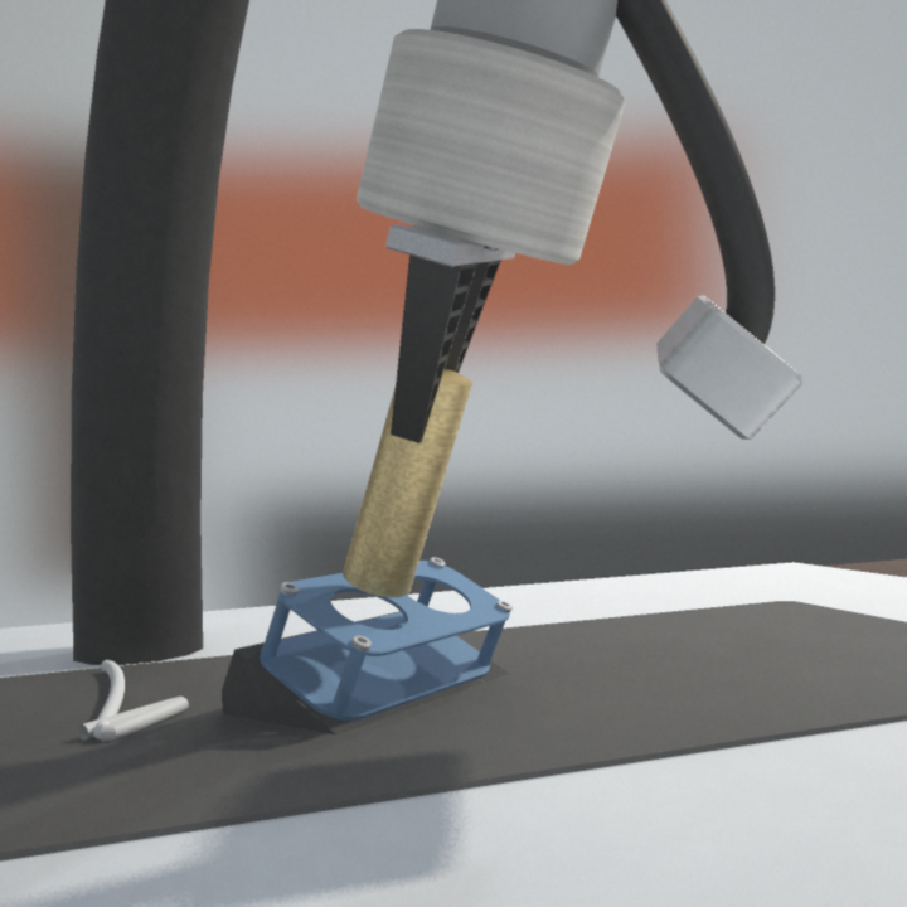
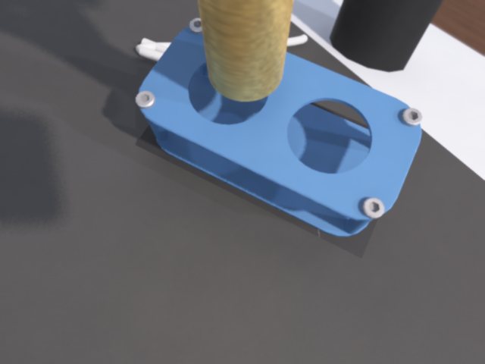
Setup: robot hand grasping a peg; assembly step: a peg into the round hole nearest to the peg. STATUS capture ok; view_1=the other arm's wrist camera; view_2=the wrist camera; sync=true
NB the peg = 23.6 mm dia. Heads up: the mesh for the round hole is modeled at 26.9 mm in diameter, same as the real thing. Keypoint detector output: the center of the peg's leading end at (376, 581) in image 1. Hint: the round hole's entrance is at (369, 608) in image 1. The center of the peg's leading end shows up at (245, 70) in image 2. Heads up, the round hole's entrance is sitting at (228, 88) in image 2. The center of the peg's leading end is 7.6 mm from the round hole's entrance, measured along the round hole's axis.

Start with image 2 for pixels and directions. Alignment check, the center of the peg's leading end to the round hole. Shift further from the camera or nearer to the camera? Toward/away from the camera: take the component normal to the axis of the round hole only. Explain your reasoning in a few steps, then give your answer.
Image 2: tip at (245, 70), round hole at (228, 88)
Image 1: tip at (376, 581), round hole at (369, 608)
Let g be the gap along the axis, d the offset away from image 2's camera, and s the offset to the right in image 2
s ≈ 5.7 mm
In image 2 it looks 5.2 mm out along the axis: 0.58 g + 0.82 d - 0.03 s = 5.2
In image 1 it looks 9.3 mm out along the axis: 0.91 g + 0.04 d + 0.42 s = 9.3
Solving: g = 7.5 mm, d = 1.2 mm
=> nearer
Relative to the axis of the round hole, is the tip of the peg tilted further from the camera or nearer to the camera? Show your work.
Tip at (245, 70)
20 mm back along its center line: (245, 18)
If it were straight, that would be at (245, 21)
The difference has a component of 2.8 px further from the camera
At about 3.01 px/mm, that's 2.8 / 3.01 = 0.9 mm
Its back end leans asin(0.9 / 20) = 3° that way, so its tip points nearer to the camera
=> nearer
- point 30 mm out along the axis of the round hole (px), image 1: (397, 528)
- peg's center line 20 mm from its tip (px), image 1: (392, 527)
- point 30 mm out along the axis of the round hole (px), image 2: (222, 18)
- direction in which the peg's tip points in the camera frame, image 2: [0.00, 0.37, 0.93]
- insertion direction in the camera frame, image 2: [0.00, 0.33, 0.94]
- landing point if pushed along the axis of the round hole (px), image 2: (245, 85)
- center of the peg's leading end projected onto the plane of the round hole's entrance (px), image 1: (370, 600)
